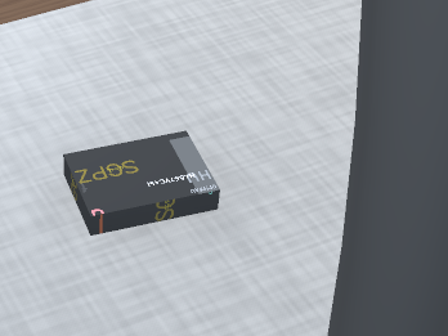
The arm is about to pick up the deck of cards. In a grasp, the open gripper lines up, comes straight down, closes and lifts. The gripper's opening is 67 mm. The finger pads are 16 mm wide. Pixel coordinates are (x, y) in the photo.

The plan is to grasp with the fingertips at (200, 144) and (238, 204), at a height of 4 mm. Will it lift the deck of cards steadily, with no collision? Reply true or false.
false
